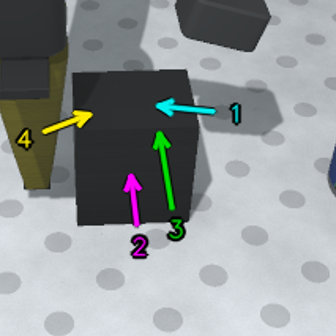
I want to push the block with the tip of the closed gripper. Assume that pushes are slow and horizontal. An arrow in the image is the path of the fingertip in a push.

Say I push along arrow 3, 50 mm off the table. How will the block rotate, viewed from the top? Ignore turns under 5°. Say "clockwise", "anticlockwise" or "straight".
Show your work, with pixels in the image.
The push goes from (172, 208) to (159, 134).
In the image, it goes mostly up.
The center of mass is at (131, 148). Projected to the push's height, it's at (132, 129).
The push's line passes right of the center of mass.
Pushing up, right of the center of mass, turns it counterclockwise.
Answer: anticlockwise
